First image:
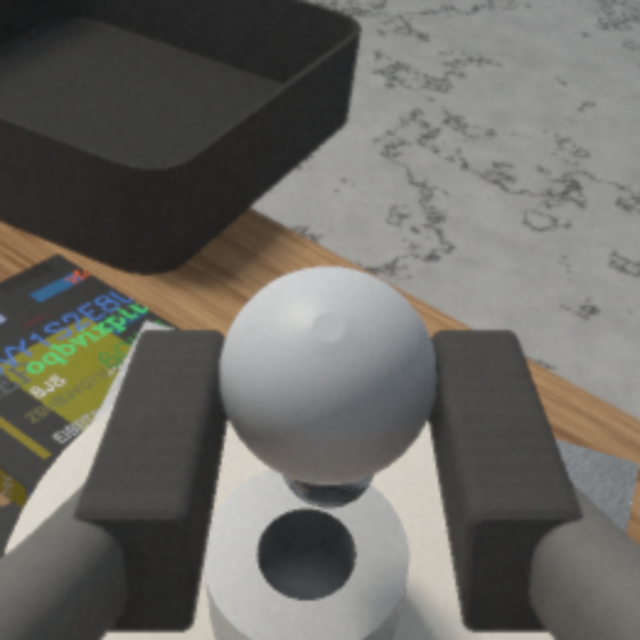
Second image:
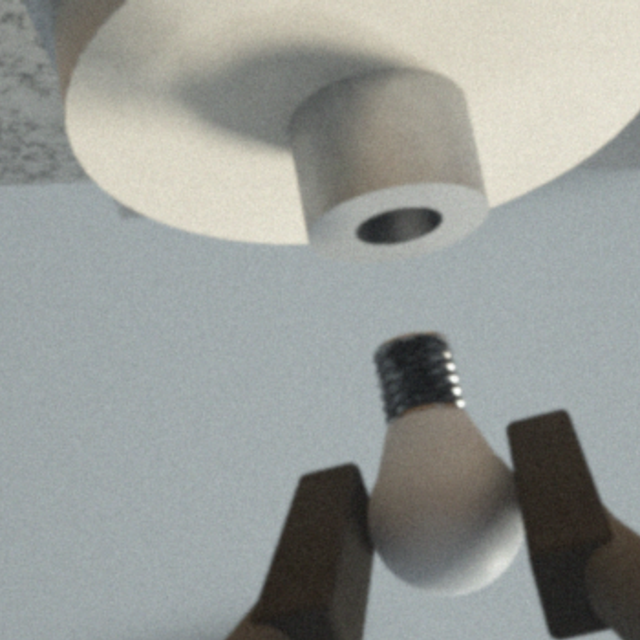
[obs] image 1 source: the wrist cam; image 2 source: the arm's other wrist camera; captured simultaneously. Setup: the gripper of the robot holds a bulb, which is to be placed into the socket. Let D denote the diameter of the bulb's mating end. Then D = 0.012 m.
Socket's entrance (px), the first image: (306, 553)
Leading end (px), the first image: (328, 462)
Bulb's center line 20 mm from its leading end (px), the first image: (328, 397)
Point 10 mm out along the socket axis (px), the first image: (308, 518)
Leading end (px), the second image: (411, 348)
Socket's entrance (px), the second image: (399, 226)
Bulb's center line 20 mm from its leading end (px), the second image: (438, 477)
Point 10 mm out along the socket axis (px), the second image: (412, 292)
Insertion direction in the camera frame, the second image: [-0.19, -0.97, 0.14]
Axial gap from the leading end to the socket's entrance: 16.8 mm
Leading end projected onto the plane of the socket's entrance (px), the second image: (389, 240)
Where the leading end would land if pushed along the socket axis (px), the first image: (323, 524)
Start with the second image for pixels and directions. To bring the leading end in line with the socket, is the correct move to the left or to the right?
Right
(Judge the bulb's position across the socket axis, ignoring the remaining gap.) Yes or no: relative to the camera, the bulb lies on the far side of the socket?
Yes
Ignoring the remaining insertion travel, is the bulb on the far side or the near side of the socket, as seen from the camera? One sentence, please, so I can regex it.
It is on the far side.
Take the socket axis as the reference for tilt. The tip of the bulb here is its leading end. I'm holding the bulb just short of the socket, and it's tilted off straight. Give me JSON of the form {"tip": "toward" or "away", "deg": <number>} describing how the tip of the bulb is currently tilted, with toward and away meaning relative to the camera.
{"tip": "away", "deg": 10}
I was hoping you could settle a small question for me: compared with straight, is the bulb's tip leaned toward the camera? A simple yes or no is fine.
No
